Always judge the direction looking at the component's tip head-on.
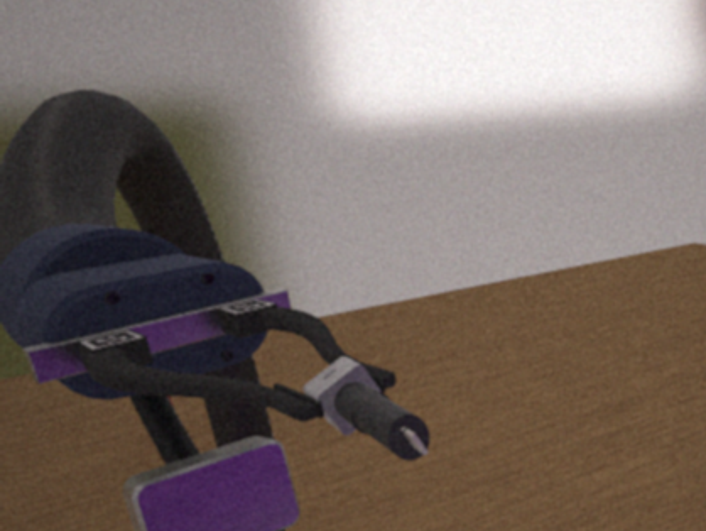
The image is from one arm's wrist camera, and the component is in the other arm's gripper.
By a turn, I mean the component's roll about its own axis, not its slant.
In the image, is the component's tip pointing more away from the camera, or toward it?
Toward
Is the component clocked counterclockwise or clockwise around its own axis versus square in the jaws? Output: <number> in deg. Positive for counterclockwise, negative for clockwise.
23.8
